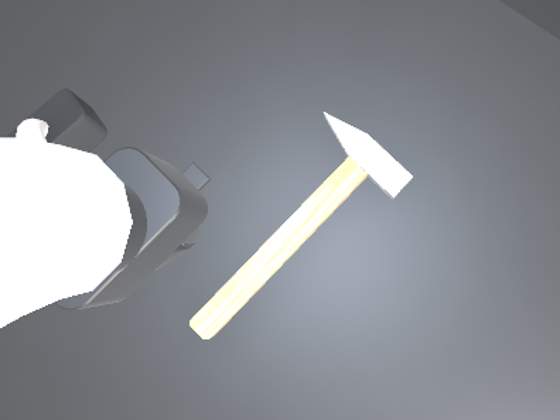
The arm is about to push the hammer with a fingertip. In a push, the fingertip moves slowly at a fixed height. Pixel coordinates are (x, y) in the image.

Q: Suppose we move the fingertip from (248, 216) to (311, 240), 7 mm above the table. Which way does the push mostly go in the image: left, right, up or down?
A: right

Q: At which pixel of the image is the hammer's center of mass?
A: (360, 168)

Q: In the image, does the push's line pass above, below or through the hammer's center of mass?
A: Below it

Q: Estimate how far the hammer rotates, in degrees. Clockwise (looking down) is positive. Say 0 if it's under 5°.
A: -25
